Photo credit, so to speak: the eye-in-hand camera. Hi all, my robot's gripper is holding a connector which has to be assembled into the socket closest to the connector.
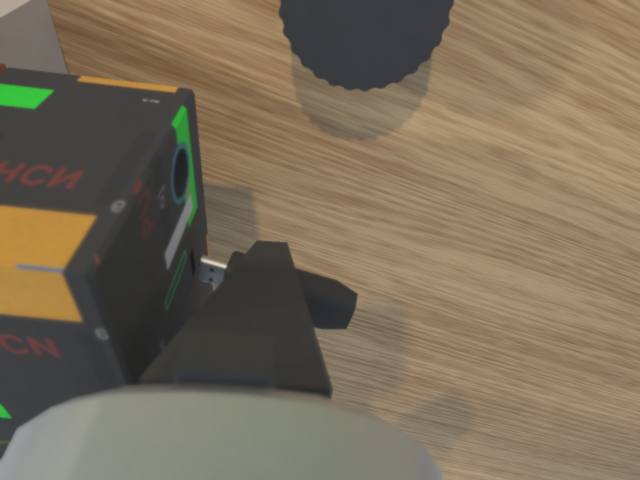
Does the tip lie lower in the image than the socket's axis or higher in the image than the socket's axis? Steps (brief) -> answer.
Tip at [200, 267], socket at [192, 262]
Gap along the axis ≈ 2.2 mm
Pushed straight in, it lands at [191, 266]
Its miss has a component of 4.2 px down in the image
Scale that way ≈ 4.02 px/mm
Offset = 4.2 / 4.02 = 1.0 mm
Final answer: Lower
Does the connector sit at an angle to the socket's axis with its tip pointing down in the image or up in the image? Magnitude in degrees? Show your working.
Tip at [200, 267]
30 mm back along its center line: [315, 301]
If it were straight, that would be at [319, 280]
The difference has a component of 21.3 px down in the image
At about 4.01 px/mm, that's 21.3 / 4.01 = 5.3 mm
Its rear end leans asin(5.3 / 30) = 10° that way, so its tip points up in the image
Final answer: 10 deg up
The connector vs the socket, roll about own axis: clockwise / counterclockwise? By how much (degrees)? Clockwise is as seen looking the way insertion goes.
1 deg clockwise
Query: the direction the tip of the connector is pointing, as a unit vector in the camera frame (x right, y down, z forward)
[-0.96, -0.28, -0.03]
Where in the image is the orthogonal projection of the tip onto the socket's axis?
[201, 263]
